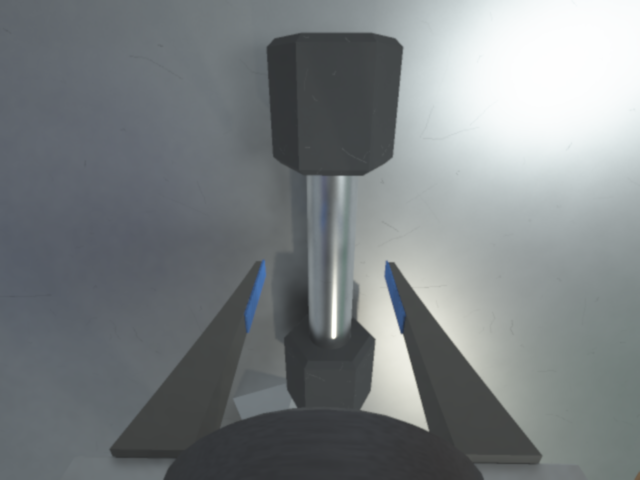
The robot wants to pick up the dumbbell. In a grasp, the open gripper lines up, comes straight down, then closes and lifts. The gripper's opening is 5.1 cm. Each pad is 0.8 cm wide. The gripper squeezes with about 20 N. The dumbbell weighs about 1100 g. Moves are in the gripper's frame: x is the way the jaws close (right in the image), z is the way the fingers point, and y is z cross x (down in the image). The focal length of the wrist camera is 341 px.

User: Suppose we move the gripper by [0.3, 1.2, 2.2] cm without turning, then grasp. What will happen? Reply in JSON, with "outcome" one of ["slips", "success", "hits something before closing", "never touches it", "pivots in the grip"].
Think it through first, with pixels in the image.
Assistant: Open fingertips: [280, 264] and [382, 265]
Their height above the table: 3.0 cm
Way in: clear.
The fingers overlap it by 0.5 cm from their tips.
They meet a corner or a slope.
That's too steep for friction to hold.
Answer: {"outcome": "slips"}

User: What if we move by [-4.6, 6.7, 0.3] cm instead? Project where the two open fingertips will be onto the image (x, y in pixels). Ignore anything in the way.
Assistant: [188, 373] and [285, 374]
